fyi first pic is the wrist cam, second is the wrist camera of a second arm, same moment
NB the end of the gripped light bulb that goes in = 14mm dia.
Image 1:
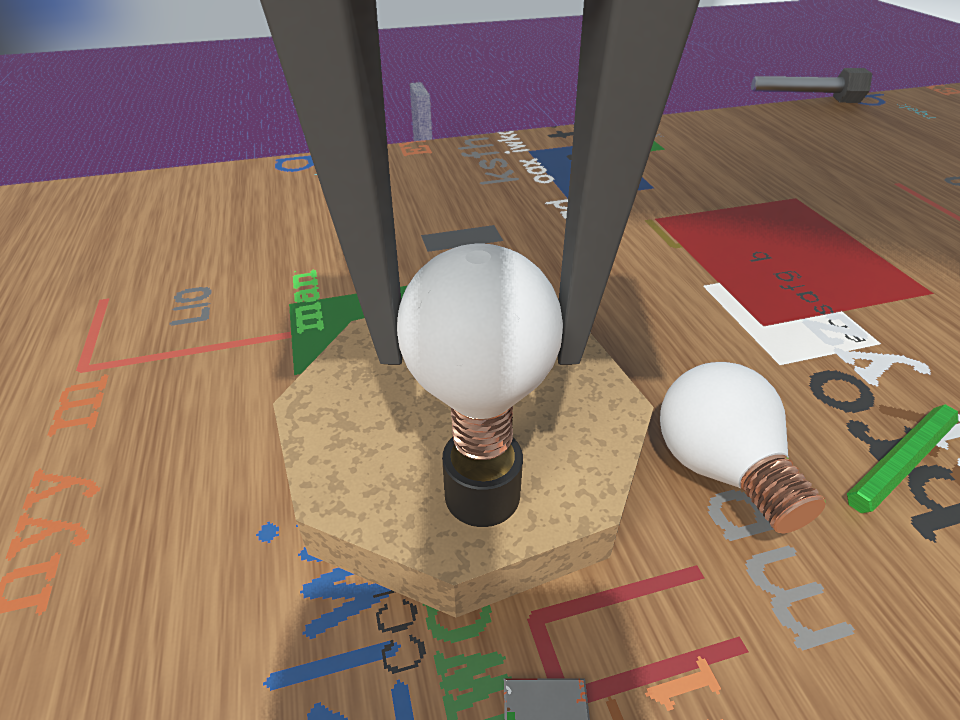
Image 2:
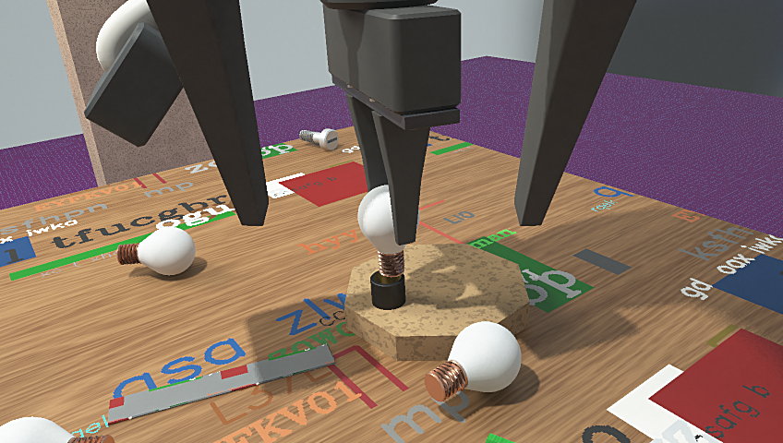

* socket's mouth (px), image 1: (482, 455)
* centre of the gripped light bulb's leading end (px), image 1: (482, 438)
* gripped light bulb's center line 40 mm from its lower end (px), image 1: (479, 295)
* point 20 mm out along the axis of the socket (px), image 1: (482, 393)
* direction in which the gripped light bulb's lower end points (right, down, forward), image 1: [0.02, 0.75, 0.66]
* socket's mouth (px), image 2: (387, 276)
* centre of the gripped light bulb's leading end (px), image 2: (392, 271)
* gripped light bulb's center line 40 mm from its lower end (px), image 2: (387, 202)
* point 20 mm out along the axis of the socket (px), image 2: (385, 243)
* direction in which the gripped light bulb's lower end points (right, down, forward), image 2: [0.05, 0.92, 0.40]
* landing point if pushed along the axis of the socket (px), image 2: (392, 275)
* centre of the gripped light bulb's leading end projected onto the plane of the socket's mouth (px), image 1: (482, 445)
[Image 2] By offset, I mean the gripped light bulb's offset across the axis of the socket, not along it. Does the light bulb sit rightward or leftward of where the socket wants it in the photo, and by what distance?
Rightward, 2.7 mm
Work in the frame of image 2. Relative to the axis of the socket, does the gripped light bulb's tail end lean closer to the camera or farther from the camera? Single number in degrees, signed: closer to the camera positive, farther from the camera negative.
-1
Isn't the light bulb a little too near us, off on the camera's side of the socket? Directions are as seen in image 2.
No
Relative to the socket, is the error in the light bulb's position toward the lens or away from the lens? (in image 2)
Away from the lens
